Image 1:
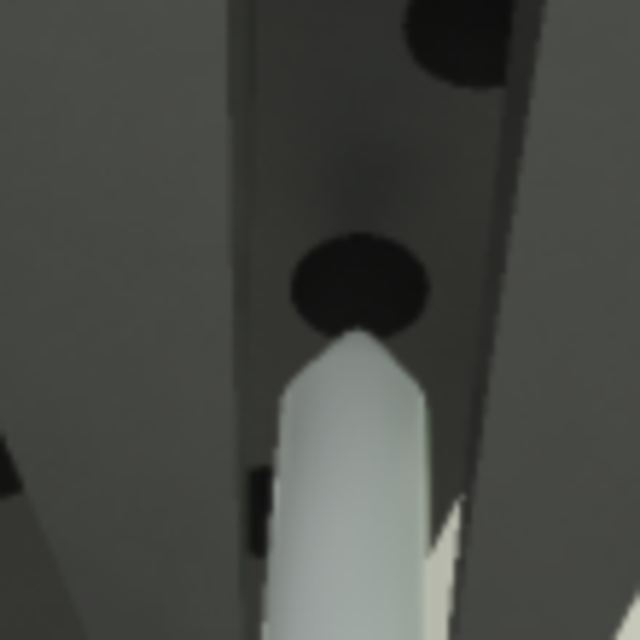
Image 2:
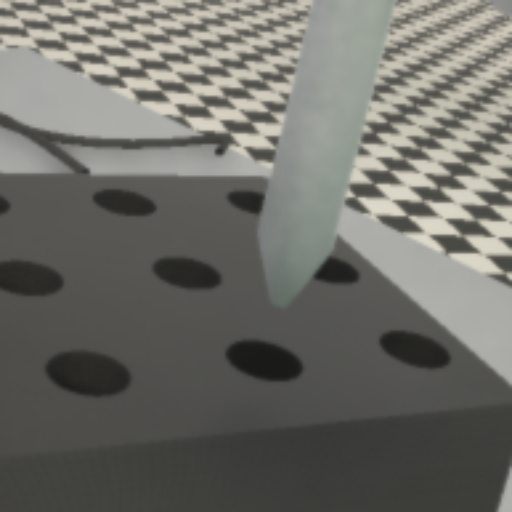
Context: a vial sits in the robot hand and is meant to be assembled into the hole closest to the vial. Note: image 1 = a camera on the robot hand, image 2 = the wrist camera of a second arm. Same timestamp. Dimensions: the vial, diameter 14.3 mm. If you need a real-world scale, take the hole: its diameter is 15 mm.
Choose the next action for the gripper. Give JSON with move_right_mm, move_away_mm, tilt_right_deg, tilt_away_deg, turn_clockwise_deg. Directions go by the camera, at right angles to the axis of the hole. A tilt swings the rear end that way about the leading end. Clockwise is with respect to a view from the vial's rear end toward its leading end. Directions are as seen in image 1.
{"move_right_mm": 0.0, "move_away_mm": 0.3, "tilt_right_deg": 0, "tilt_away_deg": 0, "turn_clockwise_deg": 0}
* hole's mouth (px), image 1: (359, 289)
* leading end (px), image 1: (356, 343)
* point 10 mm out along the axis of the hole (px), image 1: (357, 336)
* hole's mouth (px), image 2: (264, 360)
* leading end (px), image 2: (279, 302)
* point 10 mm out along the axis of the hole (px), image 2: (276, 312)
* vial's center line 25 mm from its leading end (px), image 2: (310, 178)
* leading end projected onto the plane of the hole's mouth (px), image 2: (265, 359)
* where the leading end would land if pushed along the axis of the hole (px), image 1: (359, 286)
